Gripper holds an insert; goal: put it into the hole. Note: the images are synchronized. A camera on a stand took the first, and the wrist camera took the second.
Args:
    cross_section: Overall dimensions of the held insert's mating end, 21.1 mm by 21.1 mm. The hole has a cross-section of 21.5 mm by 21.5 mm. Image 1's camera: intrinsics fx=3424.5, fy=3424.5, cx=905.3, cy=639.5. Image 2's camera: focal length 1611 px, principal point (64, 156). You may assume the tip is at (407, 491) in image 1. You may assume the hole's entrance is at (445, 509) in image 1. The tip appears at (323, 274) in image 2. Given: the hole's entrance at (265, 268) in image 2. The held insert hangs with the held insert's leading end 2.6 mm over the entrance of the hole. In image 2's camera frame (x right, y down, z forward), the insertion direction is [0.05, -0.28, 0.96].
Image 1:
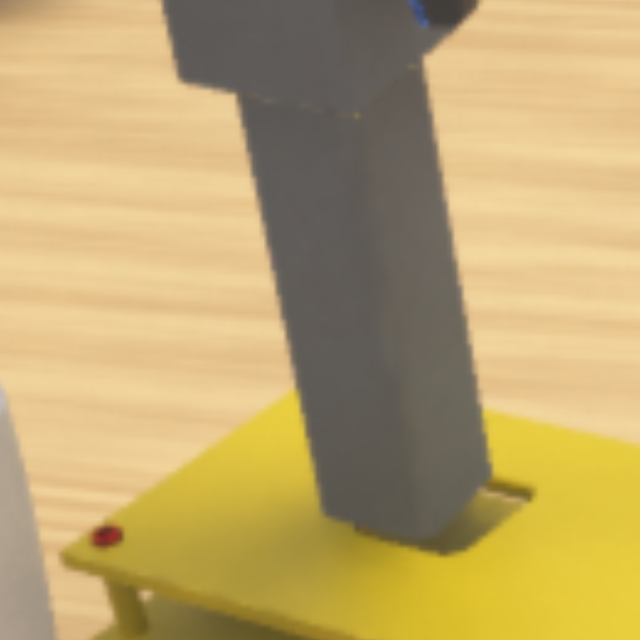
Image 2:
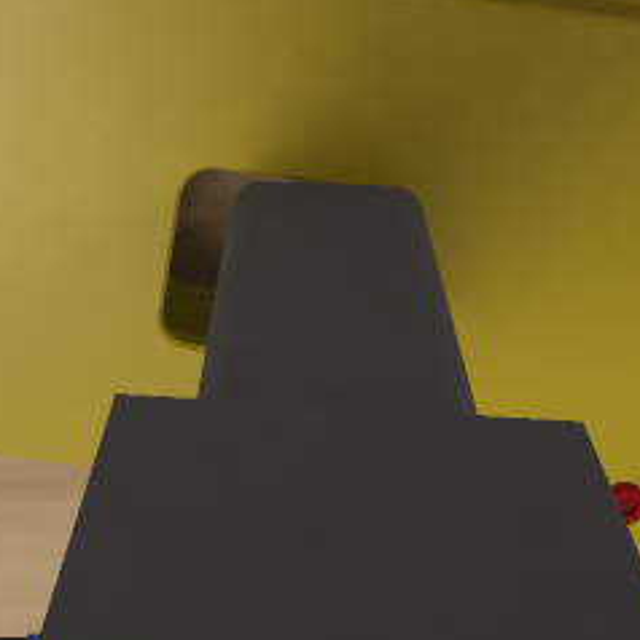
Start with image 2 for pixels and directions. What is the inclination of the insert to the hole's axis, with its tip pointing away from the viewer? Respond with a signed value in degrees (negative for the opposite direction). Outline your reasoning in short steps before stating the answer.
Tip at (323, 274)
50 mm back along its center line: (329, 453)
If it were straight, that would be at (386, 486)
The difference has a component of 42.0 px toward the viewer
At about 10.97 px/mm, that's 42.0 / 10.97 = 3.8 mm
Its rear end leans asin(3.8 / 50) = 4° that way, so its tip points away from the viewer
=> 4
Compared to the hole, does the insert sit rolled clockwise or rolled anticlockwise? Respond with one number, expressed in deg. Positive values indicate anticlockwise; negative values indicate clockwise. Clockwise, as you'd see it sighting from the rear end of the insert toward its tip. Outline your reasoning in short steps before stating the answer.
Across its tip, its midline runs from (229, 269) to (419, 278)
Matched to the hole, that would run from (230, 258) to (418, 290)
So it's rolled about 7° anticlockwise
=> 7
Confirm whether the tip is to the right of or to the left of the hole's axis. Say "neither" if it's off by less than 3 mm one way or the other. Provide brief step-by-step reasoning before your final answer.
Tip at (323, 274), hole at (265, 268)
Gap along the axis ≈ 2.6 mm
Pushed straight in, it lands at (321, 266)
Its miss has a component of 54.8 px to the right
Scale that way ≈ 8.86 px/mm
Offset = 54.8 / 8.86 = 6.2 mm
=> Right
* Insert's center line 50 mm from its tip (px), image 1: (355, 212)
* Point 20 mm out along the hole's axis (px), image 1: (419, 396)
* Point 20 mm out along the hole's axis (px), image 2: (278, 335)
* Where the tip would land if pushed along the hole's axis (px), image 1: (410, 505)
